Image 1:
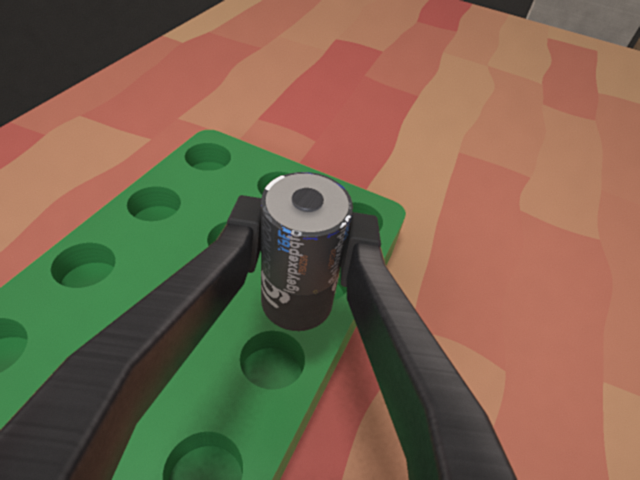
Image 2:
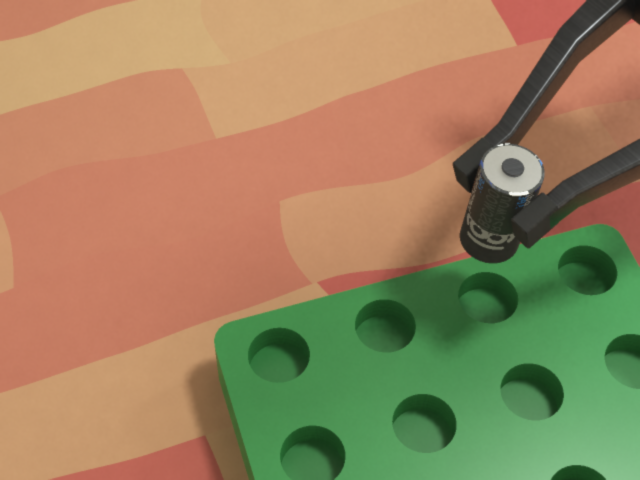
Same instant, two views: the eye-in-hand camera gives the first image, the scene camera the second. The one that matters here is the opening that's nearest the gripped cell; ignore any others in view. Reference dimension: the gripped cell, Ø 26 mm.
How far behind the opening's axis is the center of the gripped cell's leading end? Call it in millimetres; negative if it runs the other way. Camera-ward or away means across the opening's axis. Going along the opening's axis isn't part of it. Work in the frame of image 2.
2.7
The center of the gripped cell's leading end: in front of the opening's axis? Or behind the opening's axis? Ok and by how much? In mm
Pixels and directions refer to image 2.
behind, 2.7 mm
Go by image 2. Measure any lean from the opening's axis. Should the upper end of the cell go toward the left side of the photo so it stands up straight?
Yes
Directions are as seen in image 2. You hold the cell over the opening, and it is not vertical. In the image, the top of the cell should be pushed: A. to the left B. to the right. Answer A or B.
A
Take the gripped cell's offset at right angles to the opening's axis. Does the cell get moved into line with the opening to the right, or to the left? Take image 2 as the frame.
right
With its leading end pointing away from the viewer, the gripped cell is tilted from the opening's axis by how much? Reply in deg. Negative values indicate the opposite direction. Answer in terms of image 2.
-0.9
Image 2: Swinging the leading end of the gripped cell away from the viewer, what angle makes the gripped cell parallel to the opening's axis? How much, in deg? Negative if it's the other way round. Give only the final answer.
0.9
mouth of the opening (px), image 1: [272, 358]
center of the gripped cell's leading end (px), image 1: [297, 300]
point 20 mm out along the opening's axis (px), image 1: [275, 333]
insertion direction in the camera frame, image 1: [-0.13, 0.68, 0.72]
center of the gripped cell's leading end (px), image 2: [489, 238]
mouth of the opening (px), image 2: [488, 297]
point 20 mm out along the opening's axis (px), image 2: [494, 274]
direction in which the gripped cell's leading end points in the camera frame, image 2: [-0.06, 0.56, 0.83]
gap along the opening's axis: 42.0 mm
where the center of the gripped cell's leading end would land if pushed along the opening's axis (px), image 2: [476, 289]
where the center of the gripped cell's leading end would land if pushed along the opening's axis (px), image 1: [288, 358]
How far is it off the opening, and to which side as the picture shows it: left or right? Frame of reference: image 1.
6.4 mm to the right
